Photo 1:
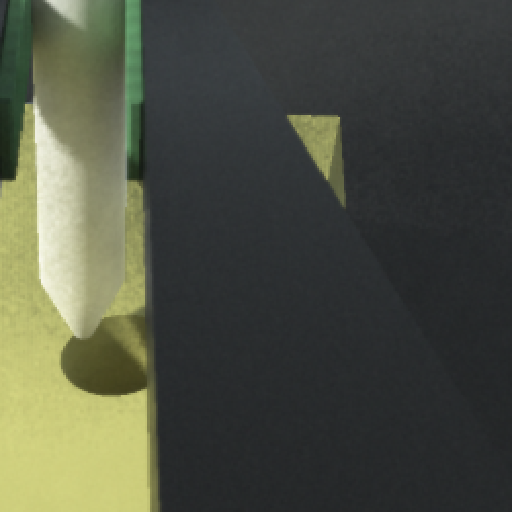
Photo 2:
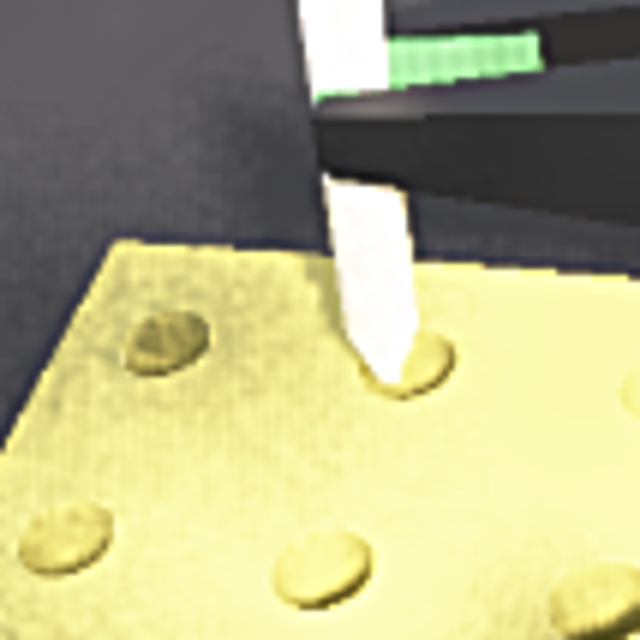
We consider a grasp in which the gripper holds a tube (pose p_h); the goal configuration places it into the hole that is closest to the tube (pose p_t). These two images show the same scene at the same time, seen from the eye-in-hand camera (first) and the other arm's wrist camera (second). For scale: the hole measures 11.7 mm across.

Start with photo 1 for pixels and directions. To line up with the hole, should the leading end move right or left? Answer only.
right
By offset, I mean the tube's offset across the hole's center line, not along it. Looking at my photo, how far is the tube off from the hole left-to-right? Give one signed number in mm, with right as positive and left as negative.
-3.1 mm
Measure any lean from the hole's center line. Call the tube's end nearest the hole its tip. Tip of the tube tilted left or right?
Left
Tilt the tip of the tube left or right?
Right
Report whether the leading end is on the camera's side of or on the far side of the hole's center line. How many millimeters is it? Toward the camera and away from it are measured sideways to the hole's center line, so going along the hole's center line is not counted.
far side, 2.2 mm
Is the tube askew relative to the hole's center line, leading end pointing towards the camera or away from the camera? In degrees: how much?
away, 5°
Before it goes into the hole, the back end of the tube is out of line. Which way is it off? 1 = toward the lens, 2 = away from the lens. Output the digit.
1
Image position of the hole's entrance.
(118, 354)
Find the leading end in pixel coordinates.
(83, 331)
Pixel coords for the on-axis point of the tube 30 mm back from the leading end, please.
(79, 83)
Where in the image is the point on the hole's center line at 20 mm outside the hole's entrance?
(94, 185)
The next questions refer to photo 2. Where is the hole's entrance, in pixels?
(408, 364)
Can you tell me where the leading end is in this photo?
(388, 376)
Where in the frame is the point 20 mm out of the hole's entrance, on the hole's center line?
(376, 239)
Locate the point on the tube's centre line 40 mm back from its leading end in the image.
(349, 84)
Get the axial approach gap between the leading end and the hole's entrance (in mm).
1.7 mm
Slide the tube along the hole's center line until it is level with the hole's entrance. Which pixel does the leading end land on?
(391, 386)
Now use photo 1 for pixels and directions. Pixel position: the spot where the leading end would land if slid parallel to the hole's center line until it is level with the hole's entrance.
(85, 344)
